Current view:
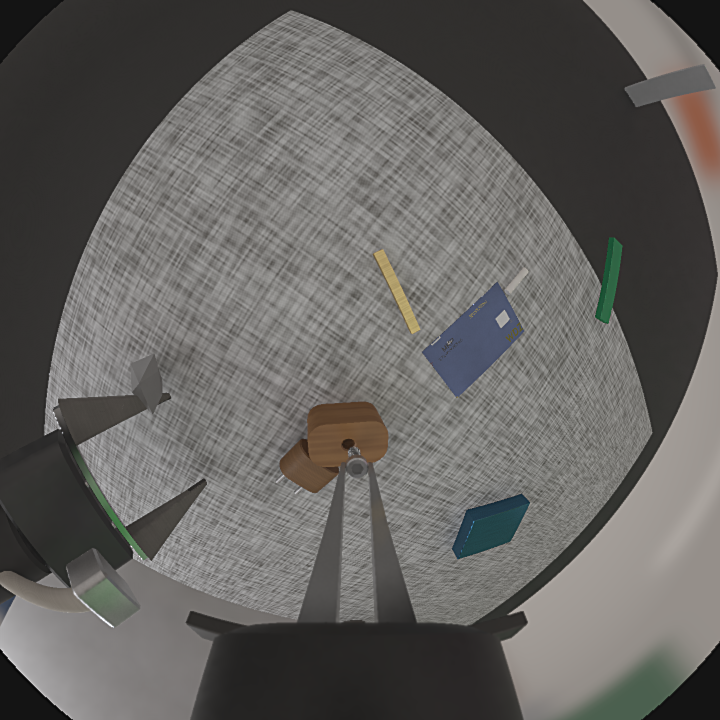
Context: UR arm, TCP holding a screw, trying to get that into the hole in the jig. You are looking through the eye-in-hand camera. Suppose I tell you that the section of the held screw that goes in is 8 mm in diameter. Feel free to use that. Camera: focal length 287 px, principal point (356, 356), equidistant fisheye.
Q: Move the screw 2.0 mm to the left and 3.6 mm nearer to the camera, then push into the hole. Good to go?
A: Not yet. Swing the screw's back end 21° further from the camera, pivoting on its tip. Then make that move, and push it straight in.
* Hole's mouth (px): (348, 444)
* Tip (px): (353, 452)
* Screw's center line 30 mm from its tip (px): (356, 465)
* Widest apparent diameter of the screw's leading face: 12 px
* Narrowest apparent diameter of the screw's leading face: 11 px
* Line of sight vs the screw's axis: 15°
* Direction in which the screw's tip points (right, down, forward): [-0.06, 0.07, 1.00]
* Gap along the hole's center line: 4.7 mm
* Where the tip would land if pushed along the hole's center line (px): (352, 448)
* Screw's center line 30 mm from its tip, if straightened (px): (362, 480)
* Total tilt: 21°
